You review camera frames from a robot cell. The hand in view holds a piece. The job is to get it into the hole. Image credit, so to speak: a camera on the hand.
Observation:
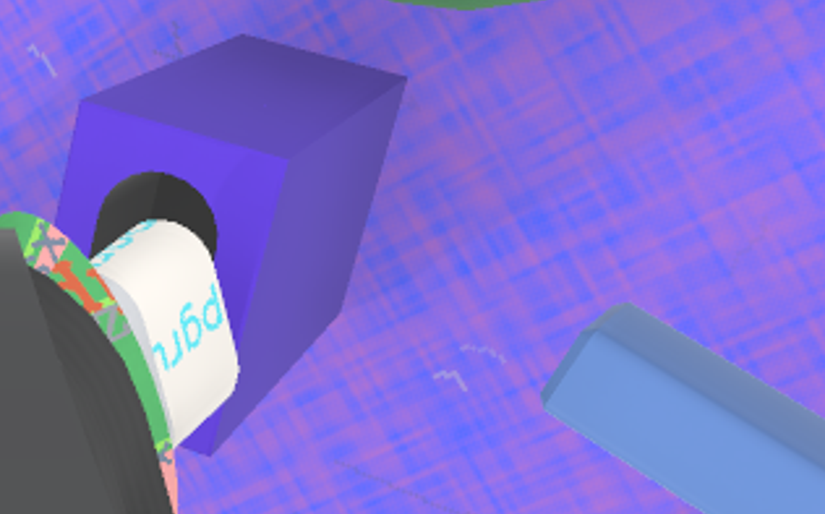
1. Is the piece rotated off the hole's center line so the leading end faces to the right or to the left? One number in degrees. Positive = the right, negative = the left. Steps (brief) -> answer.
Leading end at (185, 309)
10 mm back along its center line: (131, 355)
If it were straight, that would be at (153, 336)
The difference has a component of 23.0 px to the left
At about 9.55 px/mm, that's 23.0 / 9.55 = 2.4 mm
Its back end leans asin(2.4 / 10) = 14° that way, so its leading end points to the right
So: 14
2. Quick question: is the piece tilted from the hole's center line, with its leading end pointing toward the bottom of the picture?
no
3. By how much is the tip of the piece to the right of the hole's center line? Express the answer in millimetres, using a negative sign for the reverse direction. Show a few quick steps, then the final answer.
Leading end at (185, 309), hole at (144, 282)
Gap along the axis ≈ 4.9 mm
Pushed straight in, it lands at (200, 297)
Its miss has a component of 56.3 px to the right
Scale that way ≈ 8.91 px/mm
Offset = 56.3 / 8.91 = 6.3 mm
So: 6.3
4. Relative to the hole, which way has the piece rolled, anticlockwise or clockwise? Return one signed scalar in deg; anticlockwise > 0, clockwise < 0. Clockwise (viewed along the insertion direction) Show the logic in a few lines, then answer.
Across its leading end, its midline runs from (162, 221) to (207, 394)
Matched to the hole, that would run from (194, 228) to (176, 385)
So it's rolled about 22° anticlockwise
So: 22
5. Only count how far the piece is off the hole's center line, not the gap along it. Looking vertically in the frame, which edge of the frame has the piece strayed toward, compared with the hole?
The bottom edge
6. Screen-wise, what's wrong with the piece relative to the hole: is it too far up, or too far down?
It's too far down on the screen.
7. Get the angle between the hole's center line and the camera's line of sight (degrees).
25°
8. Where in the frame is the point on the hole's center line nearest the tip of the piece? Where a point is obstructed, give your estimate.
(128, 293)
